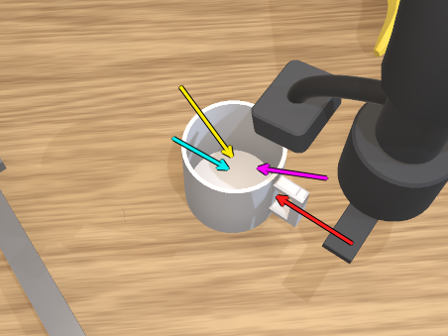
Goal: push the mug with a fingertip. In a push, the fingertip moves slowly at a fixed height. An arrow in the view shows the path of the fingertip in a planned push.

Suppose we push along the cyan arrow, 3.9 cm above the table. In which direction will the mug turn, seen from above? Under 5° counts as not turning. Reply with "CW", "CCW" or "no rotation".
no rotation
